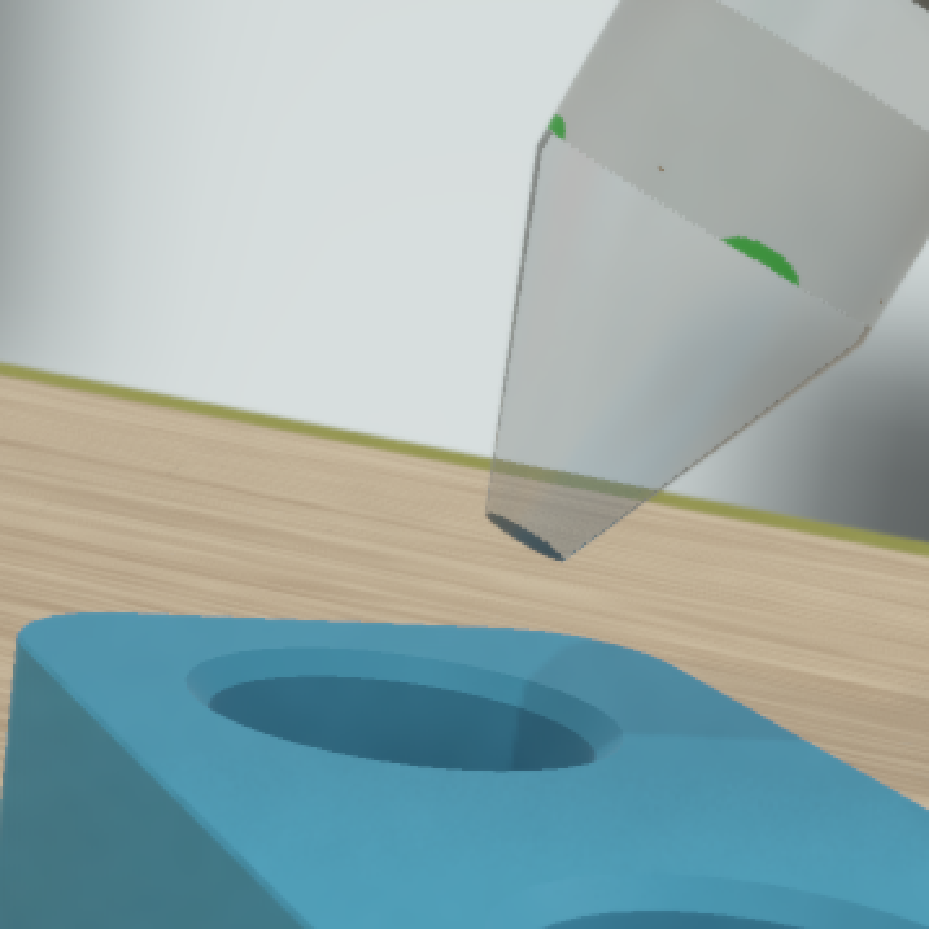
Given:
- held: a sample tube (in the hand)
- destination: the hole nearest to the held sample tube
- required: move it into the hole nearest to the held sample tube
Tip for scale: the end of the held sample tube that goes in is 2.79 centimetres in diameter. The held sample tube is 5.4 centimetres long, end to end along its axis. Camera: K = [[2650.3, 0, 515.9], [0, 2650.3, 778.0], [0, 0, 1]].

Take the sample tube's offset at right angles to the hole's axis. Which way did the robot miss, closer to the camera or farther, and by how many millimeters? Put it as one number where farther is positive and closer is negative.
-12 mm
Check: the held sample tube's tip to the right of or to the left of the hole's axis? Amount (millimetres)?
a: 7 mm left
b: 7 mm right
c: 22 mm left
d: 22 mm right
b
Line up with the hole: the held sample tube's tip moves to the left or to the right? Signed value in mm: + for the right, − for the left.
-7
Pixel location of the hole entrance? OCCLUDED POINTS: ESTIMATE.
(406, 705)
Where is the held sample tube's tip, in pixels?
(524, 536)
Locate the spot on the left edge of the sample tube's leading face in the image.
(484, 513)
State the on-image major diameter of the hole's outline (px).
391 px
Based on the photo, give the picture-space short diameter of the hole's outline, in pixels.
96 px
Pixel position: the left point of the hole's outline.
(212, 677)
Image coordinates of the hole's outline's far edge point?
(415, 661)
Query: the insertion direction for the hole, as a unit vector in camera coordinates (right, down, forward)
[-0.14, 0.95, 0.27]
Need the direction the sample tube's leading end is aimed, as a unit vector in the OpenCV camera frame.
[-0.51, 0.83, 0.24]
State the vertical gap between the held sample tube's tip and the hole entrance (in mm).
17 mm
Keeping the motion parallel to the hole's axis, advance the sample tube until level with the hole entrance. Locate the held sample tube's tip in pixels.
(492, 754)
